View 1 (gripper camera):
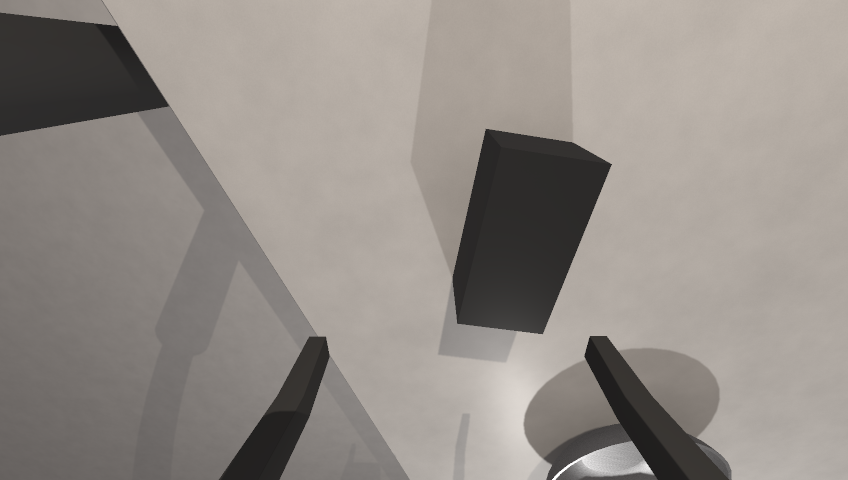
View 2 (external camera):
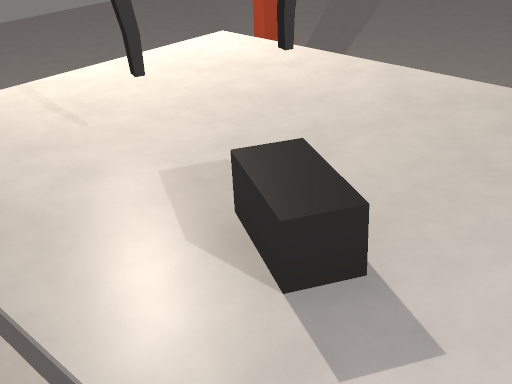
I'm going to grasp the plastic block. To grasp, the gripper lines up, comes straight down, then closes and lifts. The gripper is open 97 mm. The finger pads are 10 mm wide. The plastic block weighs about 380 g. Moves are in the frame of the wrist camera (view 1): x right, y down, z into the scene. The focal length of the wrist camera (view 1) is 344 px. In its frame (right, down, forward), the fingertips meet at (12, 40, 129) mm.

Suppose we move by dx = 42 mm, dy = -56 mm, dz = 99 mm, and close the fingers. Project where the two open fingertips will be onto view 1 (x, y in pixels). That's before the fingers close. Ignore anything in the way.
(432, 215) and (579, 214)

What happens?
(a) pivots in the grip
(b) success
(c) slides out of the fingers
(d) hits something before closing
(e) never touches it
b
